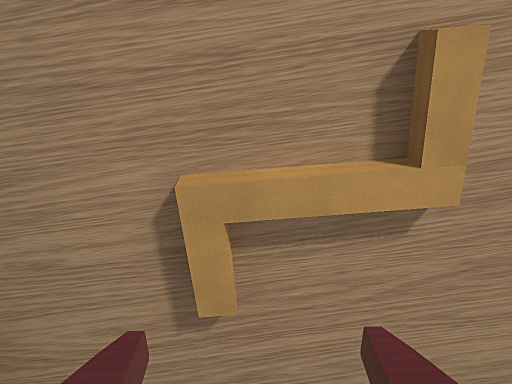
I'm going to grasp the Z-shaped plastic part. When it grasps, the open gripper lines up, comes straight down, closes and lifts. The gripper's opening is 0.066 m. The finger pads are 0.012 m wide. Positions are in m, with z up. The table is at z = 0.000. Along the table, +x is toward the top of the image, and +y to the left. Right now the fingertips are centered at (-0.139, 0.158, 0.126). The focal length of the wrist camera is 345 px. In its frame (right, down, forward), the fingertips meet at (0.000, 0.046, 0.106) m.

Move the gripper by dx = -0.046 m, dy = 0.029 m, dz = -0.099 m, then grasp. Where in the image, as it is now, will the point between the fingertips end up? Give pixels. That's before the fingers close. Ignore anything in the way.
(206, 269)

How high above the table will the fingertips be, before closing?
0.027 m

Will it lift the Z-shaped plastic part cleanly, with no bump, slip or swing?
No

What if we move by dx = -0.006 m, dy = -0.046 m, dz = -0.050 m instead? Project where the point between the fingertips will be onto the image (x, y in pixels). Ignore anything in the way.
(355, 260)
